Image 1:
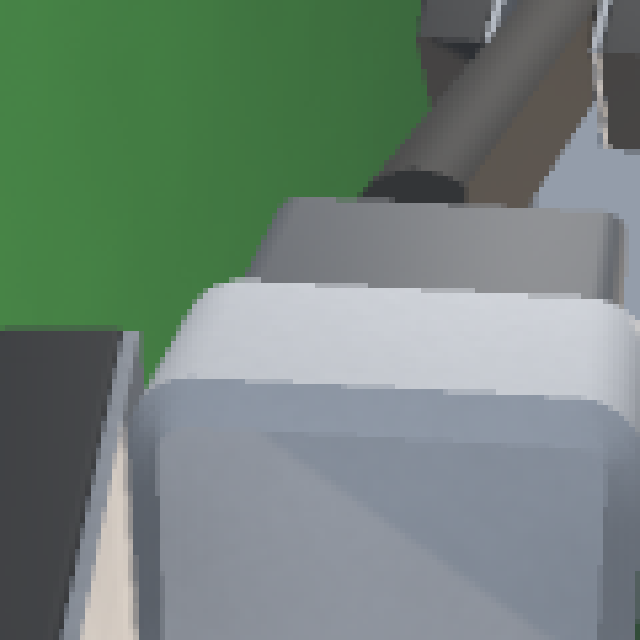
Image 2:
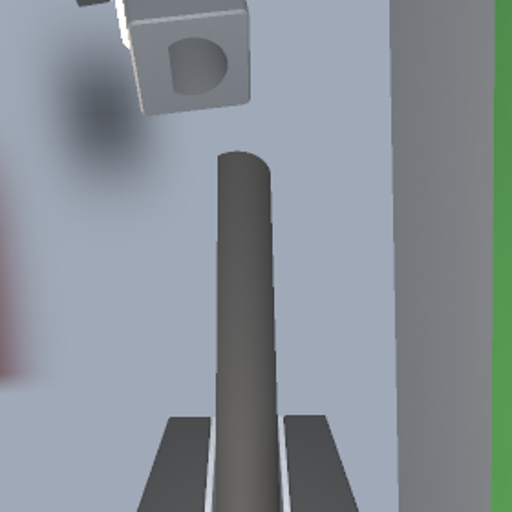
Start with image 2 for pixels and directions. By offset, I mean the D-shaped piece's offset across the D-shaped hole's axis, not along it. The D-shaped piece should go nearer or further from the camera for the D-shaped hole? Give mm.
Nearer, 1 mm.
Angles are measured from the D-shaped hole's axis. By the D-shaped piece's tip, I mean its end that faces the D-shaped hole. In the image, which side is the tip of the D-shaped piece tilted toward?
Right
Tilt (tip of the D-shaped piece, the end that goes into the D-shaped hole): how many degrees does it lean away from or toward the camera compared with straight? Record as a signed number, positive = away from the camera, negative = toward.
3°
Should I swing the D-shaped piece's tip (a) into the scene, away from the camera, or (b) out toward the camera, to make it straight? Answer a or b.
b
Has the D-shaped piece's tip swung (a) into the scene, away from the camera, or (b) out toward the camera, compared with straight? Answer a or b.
a
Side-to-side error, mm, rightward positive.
4 mm
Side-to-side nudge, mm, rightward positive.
-4 mm
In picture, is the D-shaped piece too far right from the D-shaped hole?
Yes
